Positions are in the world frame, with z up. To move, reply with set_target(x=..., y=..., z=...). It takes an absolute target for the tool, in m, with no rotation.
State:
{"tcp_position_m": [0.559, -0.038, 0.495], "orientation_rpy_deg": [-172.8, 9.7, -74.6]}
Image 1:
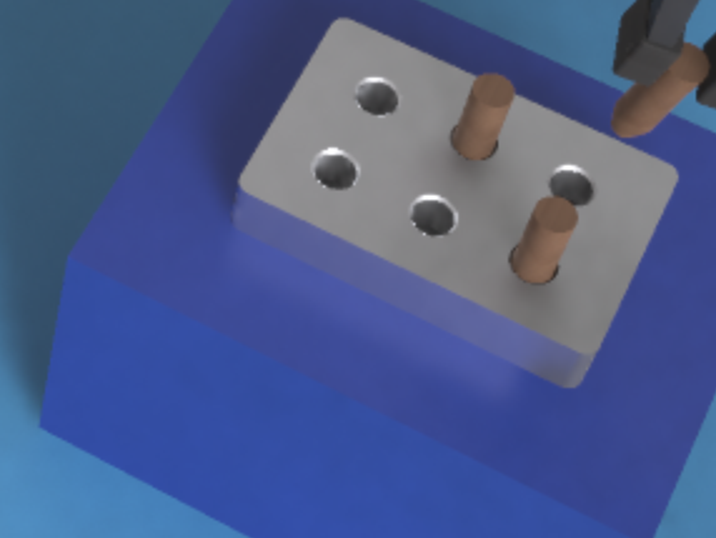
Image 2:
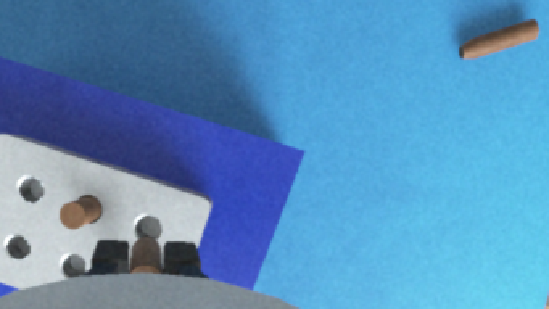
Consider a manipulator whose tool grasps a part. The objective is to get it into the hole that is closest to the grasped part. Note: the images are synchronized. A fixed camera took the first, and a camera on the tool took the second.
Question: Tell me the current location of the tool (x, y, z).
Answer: [0.559, -0.038, 0.495]
